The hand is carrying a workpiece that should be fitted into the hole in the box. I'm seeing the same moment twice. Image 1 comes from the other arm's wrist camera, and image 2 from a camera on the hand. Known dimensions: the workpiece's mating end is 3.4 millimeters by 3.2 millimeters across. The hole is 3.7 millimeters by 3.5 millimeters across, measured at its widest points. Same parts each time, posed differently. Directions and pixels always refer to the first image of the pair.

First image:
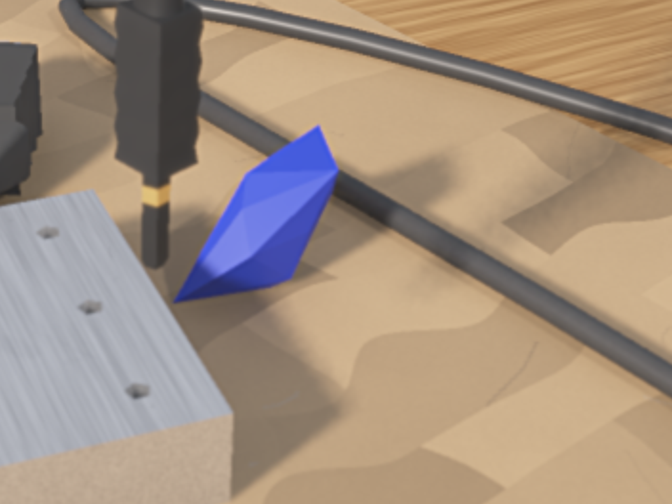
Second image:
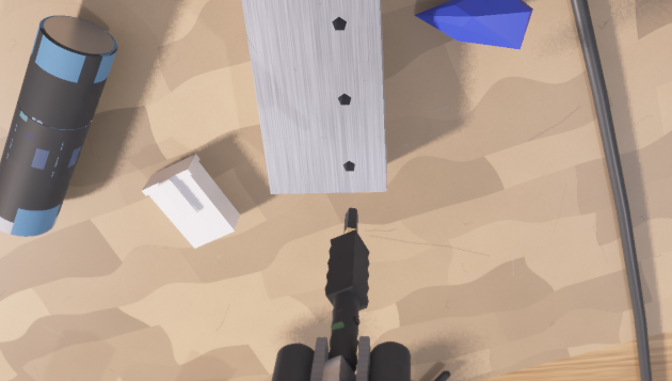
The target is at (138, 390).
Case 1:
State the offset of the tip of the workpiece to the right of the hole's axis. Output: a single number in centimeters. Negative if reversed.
0.22
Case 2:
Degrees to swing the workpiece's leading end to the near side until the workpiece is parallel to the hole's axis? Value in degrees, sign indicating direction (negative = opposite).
0
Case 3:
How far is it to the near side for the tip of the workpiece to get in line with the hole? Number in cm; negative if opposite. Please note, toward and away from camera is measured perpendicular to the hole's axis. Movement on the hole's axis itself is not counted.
-0.05
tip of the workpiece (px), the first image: (154, 264)

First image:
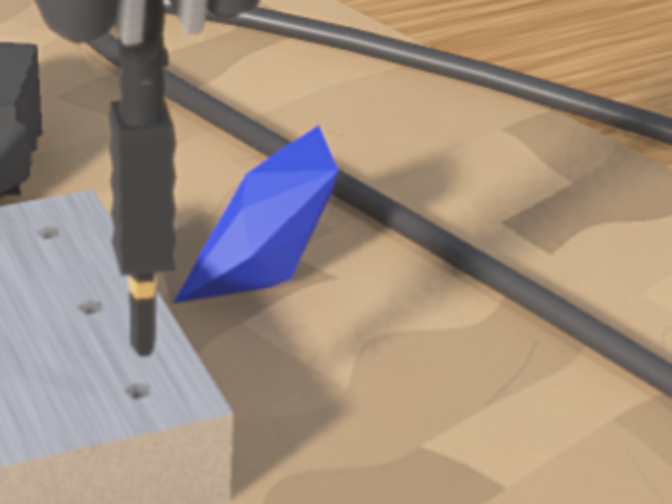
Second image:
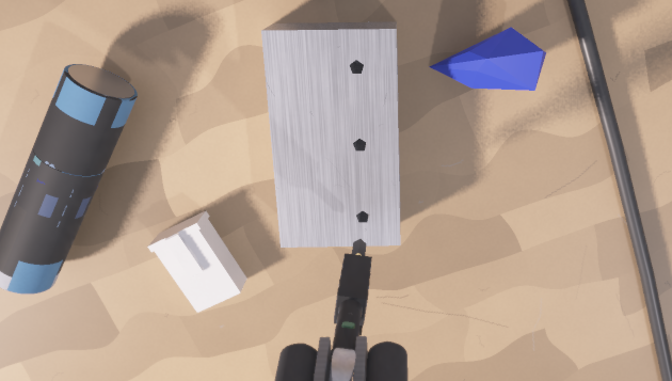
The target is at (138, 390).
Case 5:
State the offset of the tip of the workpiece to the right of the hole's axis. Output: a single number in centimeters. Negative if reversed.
0.08
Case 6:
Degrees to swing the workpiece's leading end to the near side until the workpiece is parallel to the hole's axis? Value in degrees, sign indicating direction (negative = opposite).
0
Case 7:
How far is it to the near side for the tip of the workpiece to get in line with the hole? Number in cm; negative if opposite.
-0.34
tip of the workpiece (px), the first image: (143, 352)

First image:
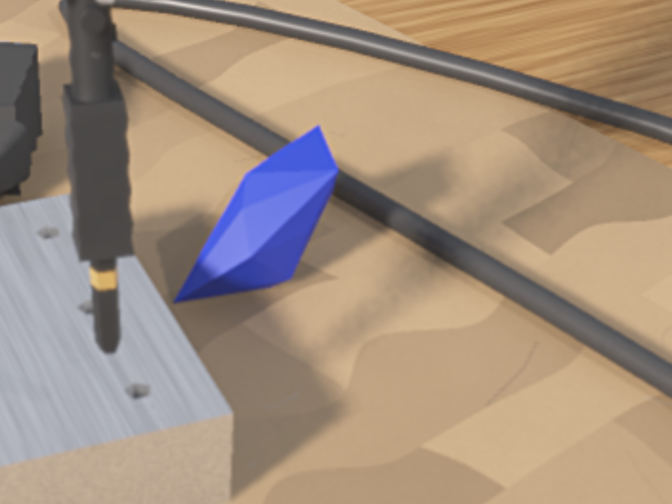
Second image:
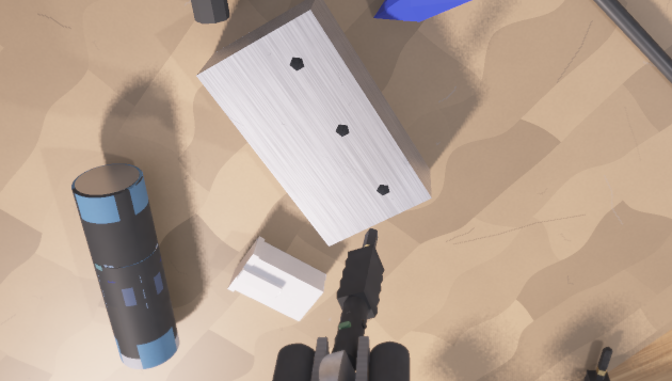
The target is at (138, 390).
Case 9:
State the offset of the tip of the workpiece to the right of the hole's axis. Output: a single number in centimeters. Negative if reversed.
-0.37
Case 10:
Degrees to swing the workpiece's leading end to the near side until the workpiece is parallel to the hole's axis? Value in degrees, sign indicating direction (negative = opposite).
-7
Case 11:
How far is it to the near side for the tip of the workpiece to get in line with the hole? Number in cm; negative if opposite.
-0.56
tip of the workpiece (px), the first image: (109, 350)

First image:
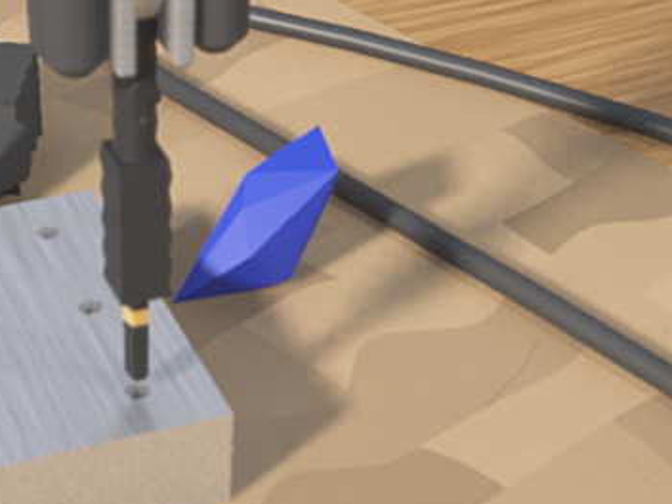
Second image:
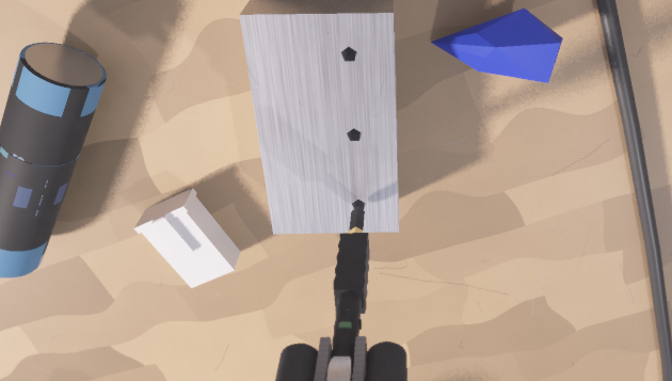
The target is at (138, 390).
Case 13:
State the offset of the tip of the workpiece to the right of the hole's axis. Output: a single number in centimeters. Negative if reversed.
0.00
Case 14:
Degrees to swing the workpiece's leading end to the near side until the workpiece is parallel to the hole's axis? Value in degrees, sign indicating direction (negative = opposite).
0
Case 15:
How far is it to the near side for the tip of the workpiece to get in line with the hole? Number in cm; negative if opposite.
0.00
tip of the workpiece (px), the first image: (138, 377)

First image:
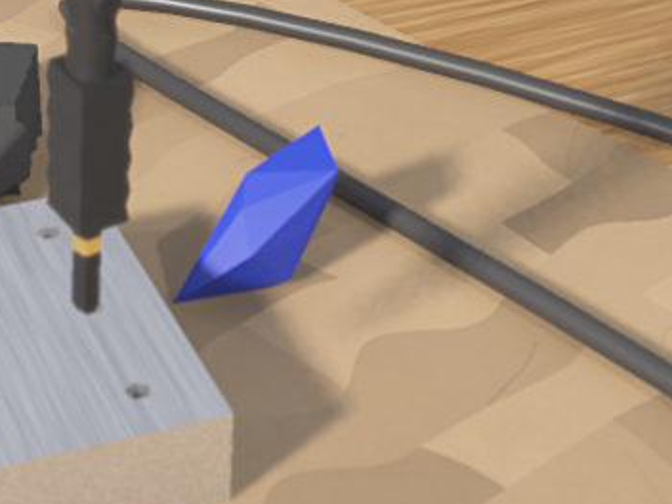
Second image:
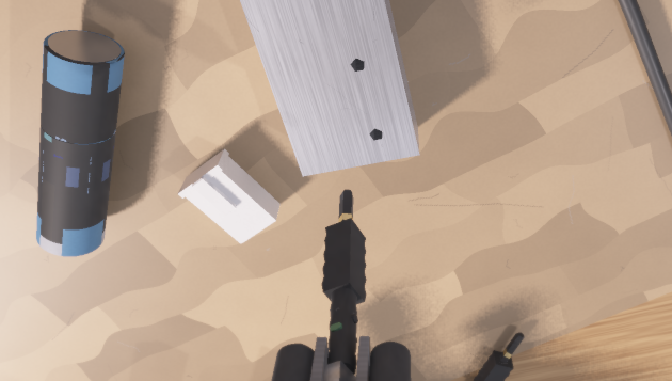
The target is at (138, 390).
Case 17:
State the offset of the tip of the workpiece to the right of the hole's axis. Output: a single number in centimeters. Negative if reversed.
-0.64
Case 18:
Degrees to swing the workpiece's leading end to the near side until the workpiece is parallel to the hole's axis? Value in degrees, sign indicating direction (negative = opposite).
6
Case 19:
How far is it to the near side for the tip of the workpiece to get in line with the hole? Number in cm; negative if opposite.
-0.68
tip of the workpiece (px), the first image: (85, 307)

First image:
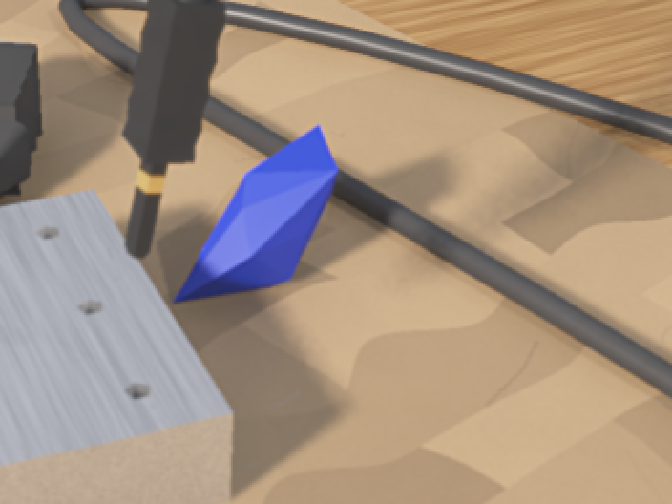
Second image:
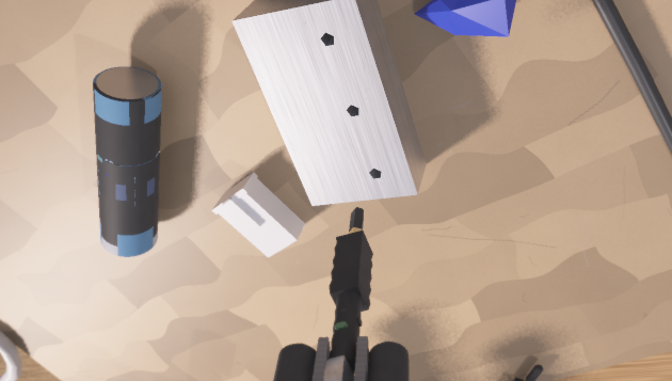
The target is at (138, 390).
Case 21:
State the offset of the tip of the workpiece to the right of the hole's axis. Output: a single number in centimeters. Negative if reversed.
0.00
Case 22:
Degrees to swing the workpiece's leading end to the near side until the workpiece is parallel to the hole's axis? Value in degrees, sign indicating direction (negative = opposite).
-5
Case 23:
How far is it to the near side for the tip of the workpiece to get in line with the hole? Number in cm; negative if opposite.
0.24
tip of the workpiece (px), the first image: (136, 254)
